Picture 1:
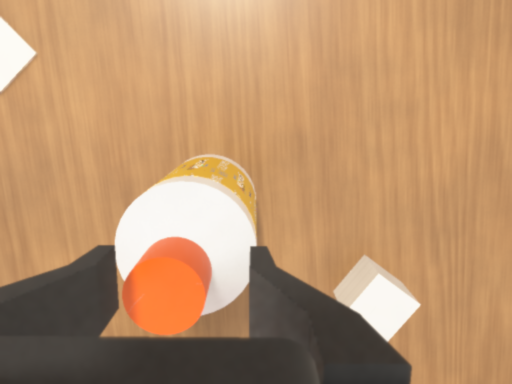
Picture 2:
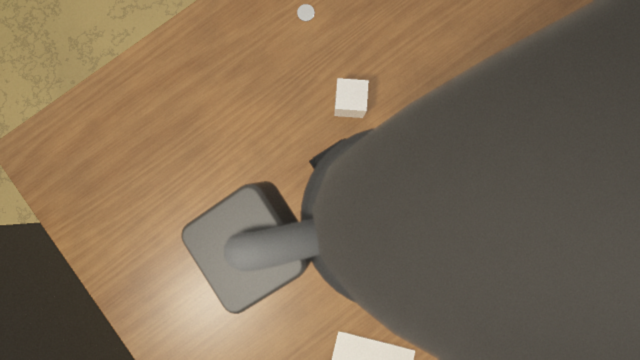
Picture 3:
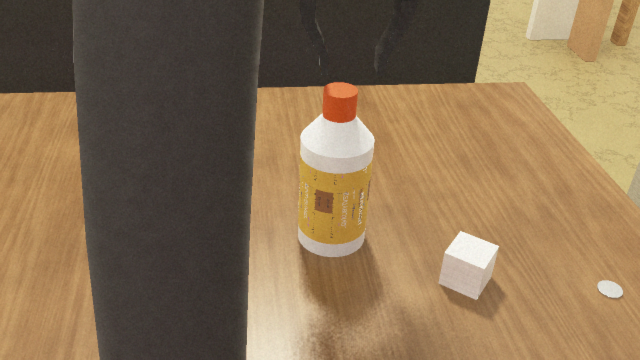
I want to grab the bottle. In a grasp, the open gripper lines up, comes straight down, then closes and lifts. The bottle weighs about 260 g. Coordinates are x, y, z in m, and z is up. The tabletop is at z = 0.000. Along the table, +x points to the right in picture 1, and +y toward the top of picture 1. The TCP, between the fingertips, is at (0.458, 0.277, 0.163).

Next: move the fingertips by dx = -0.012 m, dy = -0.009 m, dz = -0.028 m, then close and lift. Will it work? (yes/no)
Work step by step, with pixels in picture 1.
Open fingertips: (110, 270) and (217, 270)
Their height above the table: 0.135 m
Way in: clear.
The fingers overlap it by 0.016 m from their tips.
Width at the pads: 0.028 m
Once gripped, the pads press on it head-on.
Weight: about 260 g
Center of mass: (198, 224), 0.003 m horizontally from the middle of where it's gripped
The pads can hold that.
Answer: yes

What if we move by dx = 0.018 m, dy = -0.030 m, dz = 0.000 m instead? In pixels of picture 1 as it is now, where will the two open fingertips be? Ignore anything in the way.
(179, 366) and (306, 366)

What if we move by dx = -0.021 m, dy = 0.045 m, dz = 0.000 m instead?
(33, 125) and (176, 126)

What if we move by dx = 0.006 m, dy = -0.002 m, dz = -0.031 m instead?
(159, 250) and (265, 251)

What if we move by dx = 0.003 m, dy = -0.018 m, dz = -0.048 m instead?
(163, 272) and (258, 272)

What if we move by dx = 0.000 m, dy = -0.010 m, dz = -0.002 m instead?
(121, 303) and (249, 303)
